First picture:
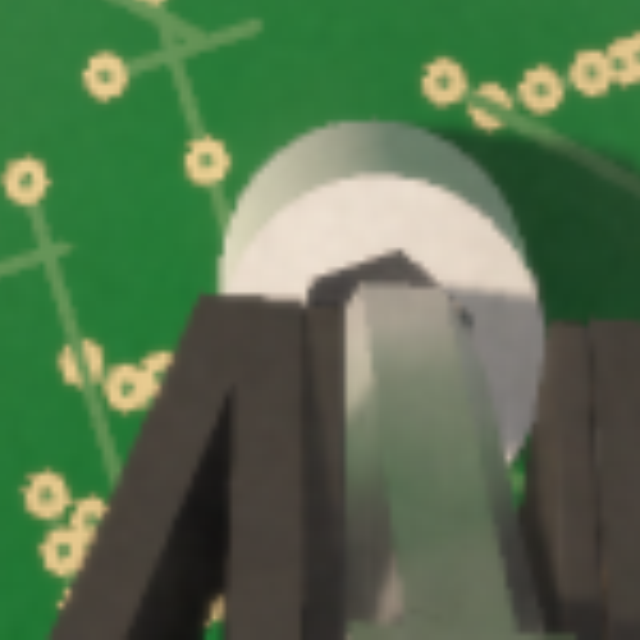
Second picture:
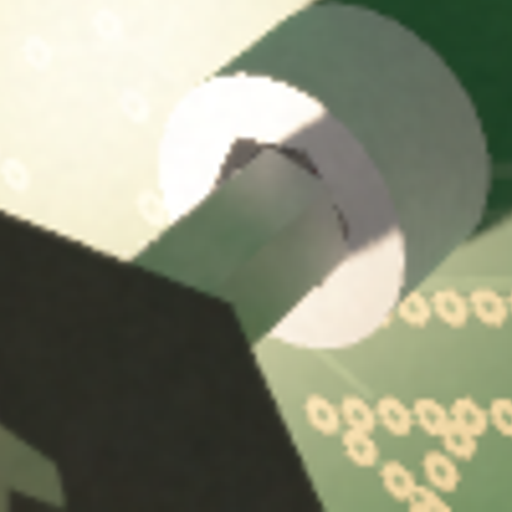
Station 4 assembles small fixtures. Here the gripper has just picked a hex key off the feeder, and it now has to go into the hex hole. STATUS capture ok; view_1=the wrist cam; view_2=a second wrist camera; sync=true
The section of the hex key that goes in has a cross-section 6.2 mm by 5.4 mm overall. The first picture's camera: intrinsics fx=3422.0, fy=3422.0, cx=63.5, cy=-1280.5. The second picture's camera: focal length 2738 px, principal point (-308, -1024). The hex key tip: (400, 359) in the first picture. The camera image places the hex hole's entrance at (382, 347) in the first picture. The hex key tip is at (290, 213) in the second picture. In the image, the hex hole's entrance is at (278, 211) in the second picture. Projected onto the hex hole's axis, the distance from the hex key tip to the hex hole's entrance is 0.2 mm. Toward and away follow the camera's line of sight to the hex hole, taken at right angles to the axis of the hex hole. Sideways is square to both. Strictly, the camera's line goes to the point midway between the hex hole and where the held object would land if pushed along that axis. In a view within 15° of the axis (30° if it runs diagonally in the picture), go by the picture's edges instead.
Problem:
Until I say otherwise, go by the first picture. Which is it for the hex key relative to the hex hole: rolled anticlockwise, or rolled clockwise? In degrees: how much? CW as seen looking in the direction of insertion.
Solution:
21° clockwise
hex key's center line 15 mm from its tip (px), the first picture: (422, 505)
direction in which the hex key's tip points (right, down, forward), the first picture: [0.05, 0.16, 0.99]
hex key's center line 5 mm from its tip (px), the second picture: (232, 264)
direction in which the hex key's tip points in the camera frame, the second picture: [0.65, -0.10, 0.75]
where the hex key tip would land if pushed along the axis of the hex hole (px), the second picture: (292, 211)
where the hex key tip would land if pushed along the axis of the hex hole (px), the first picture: (399, 358)
